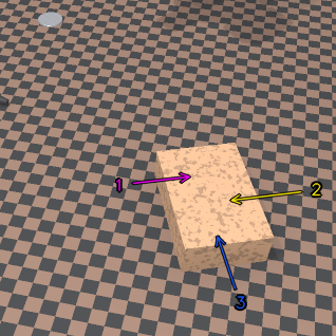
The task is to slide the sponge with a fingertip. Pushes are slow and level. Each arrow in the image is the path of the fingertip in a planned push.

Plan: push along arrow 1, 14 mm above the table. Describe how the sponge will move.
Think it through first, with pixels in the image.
The push goes from [133, 183] to [189, 176].
In the image, it goes mostly right.
The center of mass is at [209, 204].
The push's line passes above the center of mass.
Pushing right, above the center of mass, turns it clockwise.
Answer: It slides, and turns clockwise by about 25° (seen from above).
